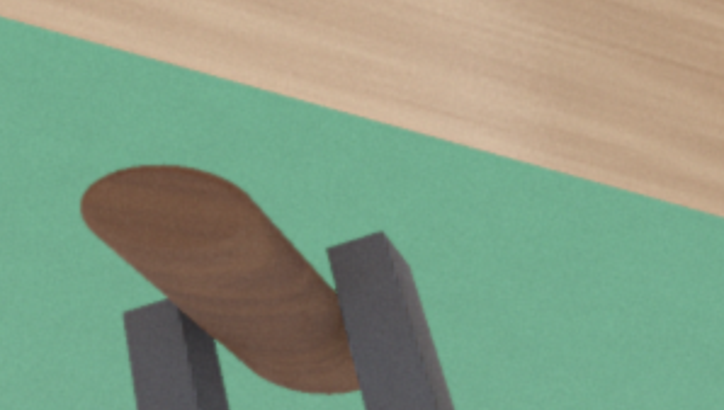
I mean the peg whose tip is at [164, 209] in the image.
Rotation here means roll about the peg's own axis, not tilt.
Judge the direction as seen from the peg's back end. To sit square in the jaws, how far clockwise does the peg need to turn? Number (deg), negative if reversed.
26
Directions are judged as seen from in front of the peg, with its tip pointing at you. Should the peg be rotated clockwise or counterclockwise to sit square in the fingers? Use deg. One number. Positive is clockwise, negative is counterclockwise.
-26
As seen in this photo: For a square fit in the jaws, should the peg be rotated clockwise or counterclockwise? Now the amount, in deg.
counterclockwise, 26°
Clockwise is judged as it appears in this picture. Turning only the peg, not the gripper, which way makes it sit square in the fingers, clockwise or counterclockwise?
counterclockwise
